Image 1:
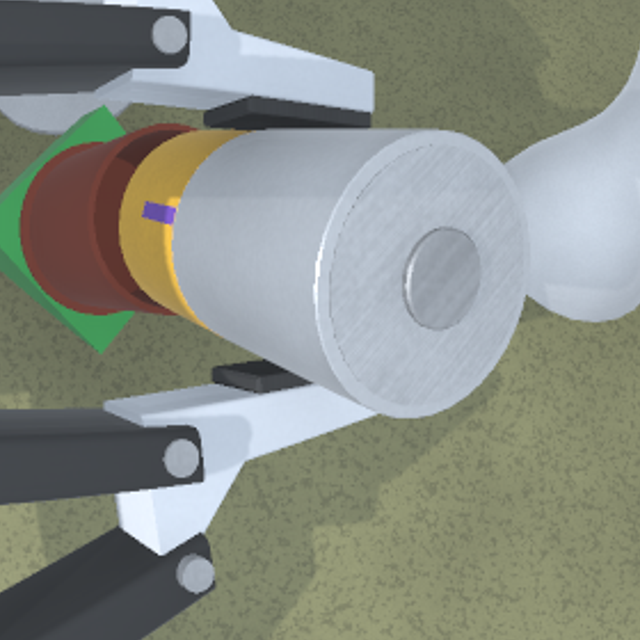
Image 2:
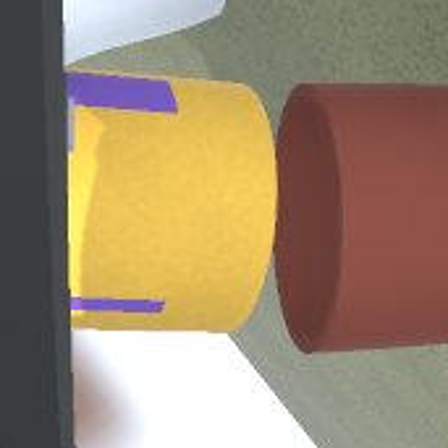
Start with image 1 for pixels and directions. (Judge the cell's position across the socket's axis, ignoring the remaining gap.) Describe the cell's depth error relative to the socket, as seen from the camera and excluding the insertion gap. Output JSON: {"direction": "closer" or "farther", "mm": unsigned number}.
{"direction": "farther", "mm": 0.8}

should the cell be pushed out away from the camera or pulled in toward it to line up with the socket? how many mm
pulled in toward the camera, 0.8 mm

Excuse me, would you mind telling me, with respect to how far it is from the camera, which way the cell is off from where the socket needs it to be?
Too far from the camera

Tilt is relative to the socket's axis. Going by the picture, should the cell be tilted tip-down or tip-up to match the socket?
tip-down

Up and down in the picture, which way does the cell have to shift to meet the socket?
Up

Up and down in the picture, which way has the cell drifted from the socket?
Down

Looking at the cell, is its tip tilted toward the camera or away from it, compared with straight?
away

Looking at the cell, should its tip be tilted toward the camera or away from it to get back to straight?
toward
